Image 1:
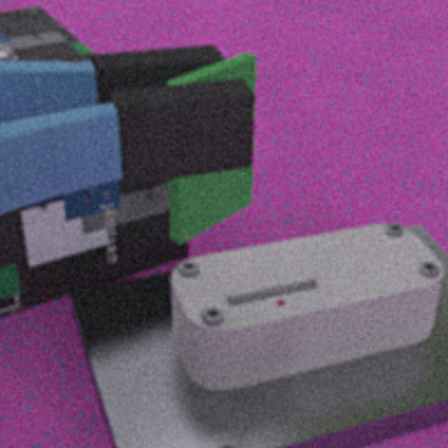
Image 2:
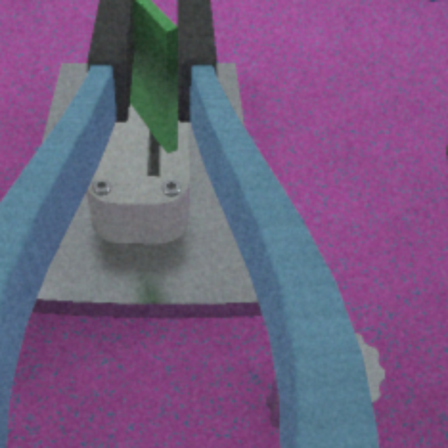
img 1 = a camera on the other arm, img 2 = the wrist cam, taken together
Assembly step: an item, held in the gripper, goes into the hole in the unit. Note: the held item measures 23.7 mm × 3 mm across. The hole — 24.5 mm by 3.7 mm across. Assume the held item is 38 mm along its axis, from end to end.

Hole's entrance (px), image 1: [273, 291]
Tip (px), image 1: [212, 221]
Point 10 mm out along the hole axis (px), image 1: [274, 259]
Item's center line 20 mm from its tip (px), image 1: [213, 144]
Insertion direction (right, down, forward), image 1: [-0.09, 0.82, 0.57]
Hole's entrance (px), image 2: [154, 147]
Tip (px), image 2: [151, 124]
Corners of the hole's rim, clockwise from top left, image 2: [149, 121], [160, 121], [159, 175], [147, 175]
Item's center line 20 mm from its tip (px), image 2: [149, 65]
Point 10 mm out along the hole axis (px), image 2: [153, 124]
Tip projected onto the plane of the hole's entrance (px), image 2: [153, 185]
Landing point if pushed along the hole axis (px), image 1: [212, 304]

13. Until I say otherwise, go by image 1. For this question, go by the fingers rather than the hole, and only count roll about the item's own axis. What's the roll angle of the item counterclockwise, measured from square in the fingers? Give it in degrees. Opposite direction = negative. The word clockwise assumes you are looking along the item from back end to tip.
+28

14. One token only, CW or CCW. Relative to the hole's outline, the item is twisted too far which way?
CCW

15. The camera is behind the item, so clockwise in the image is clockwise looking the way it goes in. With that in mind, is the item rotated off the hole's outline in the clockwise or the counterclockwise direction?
It's rotated off in the counterclockwise direction.

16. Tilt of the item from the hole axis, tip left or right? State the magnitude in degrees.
0°

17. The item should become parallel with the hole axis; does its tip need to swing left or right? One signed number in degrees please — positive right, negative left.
0

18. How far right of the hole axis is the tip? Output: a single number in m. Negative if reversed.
-0.0150

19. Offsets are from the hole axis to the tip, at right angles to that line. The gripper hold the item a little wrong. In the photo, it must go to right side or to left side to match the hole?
Right side

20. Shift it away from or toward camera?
Away

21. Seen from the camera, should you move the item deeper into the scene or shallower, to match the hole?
Deeper
